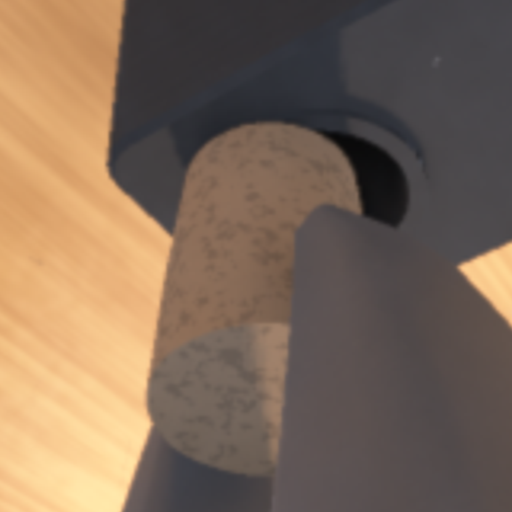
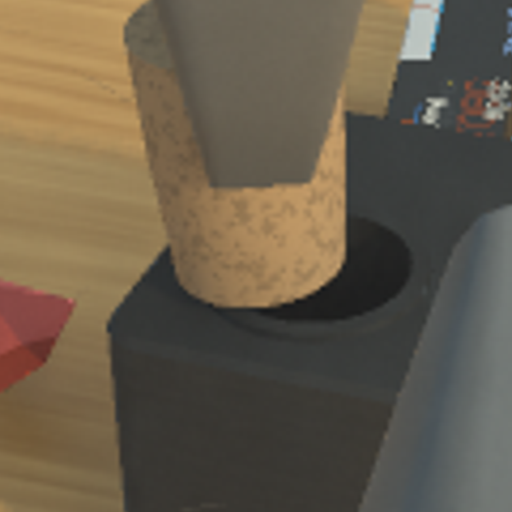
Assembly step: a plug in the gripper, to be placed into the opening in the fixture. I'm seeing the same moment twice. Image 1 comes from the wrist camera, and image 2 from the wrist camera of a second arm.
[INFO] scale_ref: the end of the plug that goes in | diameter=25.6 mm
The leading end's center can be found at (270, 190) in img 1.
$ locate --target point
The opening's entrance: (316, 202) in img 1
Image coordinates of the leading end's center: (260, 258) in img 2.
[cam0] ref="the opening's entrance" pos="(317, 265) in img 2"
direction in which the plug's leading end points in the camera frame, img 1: [0.06, -0.74, 0.67]
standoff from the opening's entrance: 1.7 mm

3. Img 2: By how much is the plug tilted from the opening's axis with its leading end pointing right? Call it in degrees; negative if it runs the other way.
+3
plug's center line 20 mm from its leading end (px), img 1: (269, 299)
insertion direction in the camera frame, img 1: [0.01, -0.77, 0.64]
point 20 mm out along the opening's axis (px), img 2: (312, 139)
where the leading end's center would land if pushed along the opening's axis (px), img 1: (269, 182)
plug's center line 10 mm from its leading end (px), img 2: (253, 195)
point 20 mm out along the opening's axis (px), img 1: (326, 314)

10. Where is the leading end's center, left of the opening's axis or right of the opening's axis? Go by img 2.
left

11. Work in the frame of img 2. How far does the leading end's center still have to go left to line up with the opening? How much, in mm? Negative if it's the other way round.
-7.5
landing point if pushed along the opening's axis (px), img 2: (261, 268)

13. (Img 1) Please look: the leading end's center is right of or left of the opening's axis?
left

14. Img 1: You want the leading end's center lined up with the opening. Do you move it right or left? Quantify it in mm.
6.0 mm right
